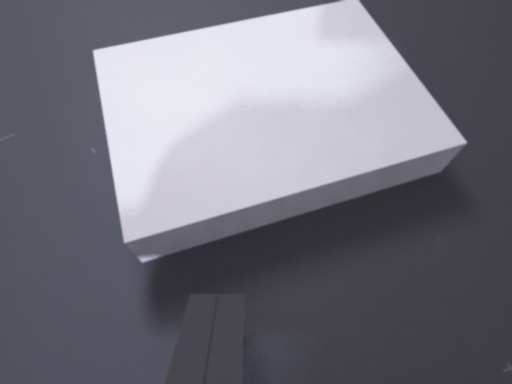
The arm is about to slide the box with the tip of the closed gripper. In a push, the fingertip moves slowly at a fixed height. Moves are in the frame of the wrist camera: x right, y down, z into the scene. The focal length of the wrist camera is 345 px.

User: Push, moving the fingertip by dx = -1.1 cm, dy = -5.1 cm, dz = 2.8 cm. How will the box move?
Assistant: It slides, and turns clockwise by about 20° (seen from above).
